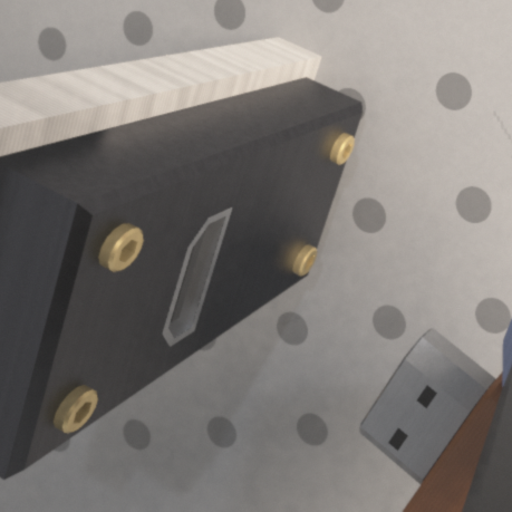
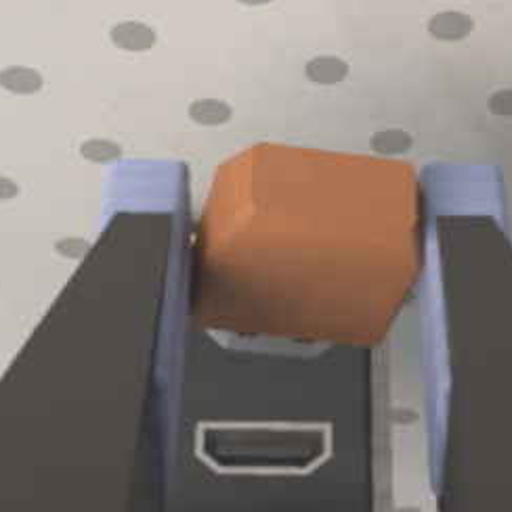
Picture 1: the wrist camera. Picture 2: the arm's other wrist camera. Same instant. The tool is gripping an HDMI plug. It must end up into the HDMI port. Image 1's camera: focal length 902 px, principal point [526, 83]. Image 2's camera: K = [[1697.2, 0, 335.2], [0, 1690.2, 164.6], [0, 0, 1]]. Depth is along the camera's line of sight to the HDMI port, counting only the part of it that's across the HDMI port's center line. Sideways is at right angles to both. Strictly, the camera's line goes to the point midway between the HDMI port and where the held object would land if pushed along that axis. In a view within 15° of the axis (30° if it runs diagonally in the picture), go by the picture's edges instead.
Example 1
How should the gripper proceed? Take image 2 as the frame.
Tilt the HDMI plug's rear end 11° to the left and 4° further from the camera, pivoting on its leading end. Shift the HDMI plug 0.001 m to the left and 0.001 m nearer to the camera. Then slide it straight in.
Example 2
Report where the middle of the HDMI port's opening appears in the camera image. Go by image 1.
[194, 280]
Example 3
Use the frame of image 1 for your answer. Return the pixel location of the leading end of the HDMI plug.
[390, 382]
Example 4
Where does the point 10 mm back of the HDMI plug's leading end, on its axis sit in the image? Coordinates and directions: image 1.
[463, 443]
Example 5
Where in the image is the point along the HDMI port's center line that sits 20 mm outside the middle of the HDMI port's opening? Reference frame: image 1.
[350, 360]
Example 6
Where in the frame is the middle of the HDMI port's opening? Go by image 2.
[263, 448]
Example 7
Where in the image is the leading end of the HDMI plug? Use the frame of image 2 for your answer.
[269, 335]
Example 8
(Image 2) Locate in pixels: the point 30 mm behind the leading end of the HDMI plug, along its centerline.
[329, 196]
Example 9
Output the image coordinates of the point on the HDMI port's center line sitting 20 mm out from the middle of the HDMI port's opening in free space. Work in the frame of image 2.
[261, 366]
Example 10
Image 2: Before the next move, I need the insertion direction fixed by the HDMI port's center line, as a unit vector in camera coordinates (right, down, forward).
[-0.02, 0.59, 0.81]
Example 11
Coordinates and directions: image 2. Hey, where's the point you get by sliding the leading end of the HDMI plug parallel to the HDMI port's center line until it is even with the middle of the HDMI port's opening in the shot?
[271, 439]
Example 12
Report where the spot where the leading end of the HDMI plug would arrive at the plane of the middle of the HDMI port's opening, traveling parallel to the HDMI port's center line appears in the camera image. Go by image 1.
[198, 283]
